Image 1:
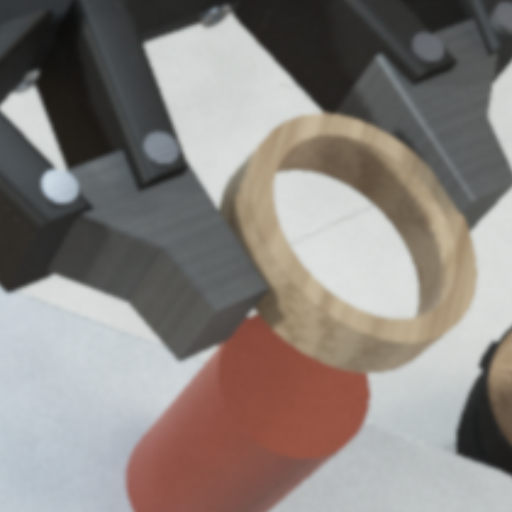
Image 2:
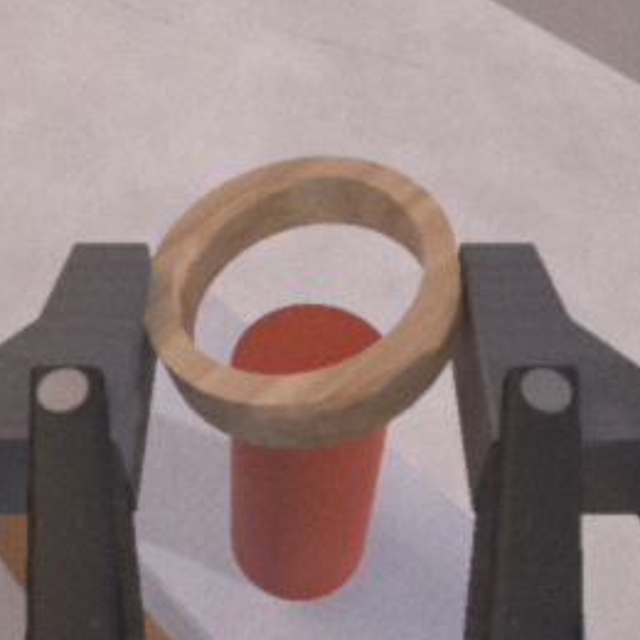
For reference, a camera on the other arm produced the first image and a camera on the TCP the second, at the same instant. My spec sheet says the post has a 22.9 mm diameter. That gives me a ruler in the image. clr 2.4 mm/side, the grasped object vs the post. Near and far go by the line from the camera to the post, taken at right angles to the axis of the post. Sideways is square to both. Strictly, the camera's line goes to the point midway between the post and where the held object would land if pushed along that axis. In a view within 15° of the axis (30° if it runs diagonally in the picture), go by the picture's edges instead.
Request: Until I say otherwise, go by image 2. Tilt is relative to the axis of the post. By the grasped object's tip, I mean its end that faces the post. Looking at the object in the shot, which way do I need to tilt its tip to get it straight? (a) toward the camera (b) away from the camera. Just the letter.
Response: a

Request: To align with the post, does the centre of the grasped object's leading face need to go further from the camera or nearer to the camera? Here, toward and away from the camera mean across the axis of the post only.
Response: further

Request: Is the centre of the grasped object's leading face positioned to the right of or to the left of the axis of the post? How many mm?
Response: left, 0.9 mm

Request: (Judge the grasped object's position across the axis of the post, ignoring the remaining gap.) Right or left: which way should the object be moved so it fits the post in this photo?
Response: right

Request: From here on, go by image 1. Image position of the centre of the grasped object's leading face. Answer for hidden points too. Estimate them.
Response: (330, 259)

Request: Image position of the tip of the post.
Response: (294, 382)

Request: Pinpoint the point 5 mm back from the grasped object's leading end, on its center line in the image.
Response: (351, 239)

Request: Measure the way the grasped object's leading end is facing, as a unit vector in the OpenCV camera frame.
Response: [-0.44, 0.46, 0.77]

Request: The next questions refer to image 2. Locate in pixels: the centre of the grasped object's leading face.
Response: (311, 313)

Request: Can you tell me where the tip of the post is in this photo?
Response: (313, 367)

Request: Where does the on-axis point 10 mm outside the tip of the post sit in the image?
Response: (318, 321)

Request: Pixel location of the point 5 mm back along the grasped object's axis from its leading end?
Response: (302, 286)

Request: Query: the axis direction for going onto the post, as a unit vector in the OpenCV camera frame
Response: [-0.05, 0.73, 0.68]

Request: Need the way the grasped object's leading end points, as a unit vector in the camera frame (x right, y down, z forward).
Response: [0.20, 0.70, 0.69]

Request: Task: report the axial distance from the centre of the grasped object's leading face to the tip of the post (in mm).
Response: 22.3 mm

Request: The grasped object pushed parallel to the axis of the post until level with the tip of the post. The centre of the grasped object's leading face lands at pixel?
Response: (301, 423)

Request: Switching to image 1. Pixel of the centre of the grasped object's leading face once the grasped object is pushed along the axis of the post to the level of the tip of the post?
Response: (272, 324)

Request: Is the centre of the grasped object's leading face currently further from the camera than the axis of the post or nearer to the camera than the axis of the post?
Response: further

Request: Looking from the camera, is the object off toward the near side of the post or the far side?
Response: Far side
